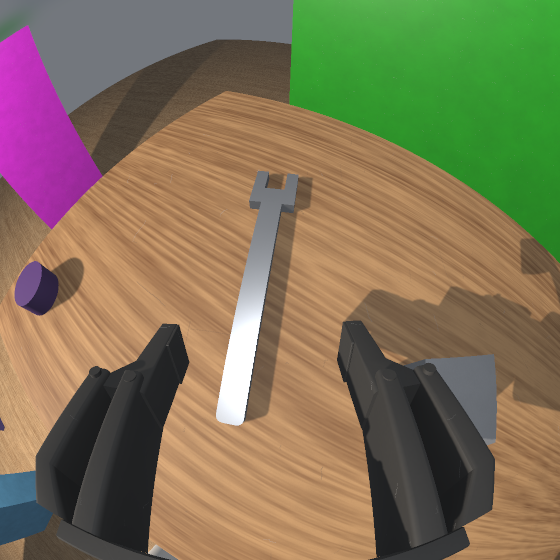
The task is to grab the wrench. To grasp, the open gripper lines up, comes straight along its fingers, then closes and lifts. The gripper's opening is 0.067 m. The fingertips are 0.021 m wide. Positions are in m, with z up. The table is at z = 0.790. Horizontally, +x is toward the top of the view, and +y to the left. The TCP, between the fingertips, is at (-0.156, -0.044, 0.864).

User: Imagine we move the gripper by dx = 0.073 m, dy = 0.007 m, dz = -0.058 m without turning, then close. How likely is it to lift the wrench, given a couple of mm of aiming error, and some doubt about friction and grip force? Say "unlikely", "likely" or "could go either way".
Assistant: likely

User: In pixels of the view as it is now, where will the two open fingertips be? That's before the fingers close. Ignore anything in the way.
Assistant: (214, 262) and (303, 260)

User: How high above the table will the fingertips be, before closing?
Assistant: 0.016 m

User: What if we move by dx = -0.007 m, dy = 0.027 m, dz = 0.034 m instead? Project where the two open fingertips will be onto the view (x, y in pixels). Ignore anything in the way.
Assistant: (86, 337) and (277, 344)

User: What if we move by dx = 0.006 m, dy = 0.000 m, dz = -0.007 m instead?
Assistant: (191, 335) and (335, 332)

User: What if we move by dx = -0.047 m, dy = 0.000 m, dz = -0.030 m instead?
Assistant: (199, 439) and (328, 438)

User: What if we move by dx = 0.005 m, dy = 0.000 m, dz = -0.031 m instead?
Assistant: (204, 345) and (325, 343)

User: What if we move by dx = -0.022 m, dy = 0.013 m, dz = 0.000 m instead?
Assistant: (154, 389) and (311, 393)

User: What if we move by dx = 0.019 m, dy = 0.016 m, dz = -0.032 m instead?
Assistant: (181, 322) and (296, 321)

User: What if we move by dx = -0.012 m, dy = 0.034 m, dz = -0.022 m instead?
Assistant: (140, 369) and (262, 375)

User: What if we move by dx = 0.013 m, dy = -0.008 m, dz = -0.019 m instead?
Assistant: (214, 326) and (344, 323)
